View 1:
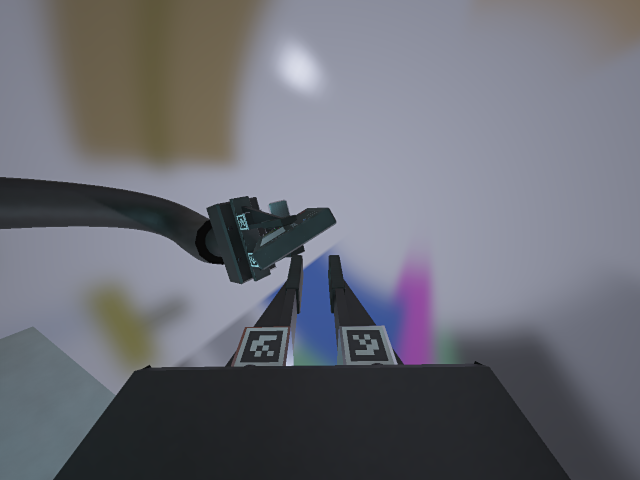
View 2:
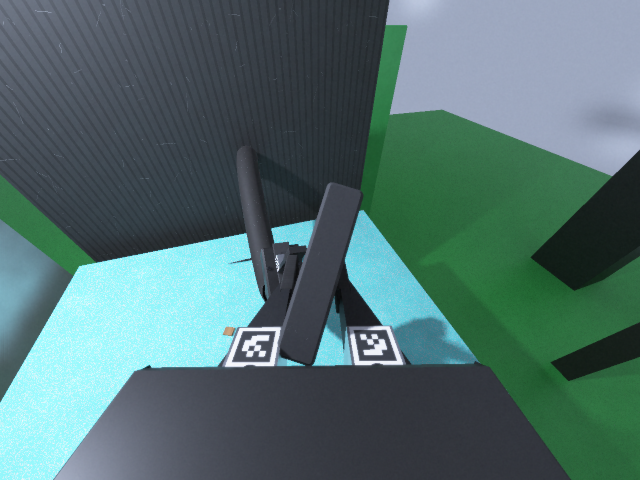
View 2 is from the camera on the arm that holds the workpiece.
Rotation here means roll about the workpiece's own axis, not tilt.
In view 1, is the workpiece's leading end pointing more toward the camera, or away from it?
Toward

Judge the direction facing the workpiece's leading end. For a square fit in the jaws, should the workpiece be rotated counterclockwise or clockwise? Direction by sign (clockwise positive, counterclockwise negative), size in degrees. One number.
18

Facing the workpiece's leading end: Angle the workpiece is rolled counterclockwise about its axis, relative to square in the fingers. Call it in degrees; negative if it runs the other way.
18
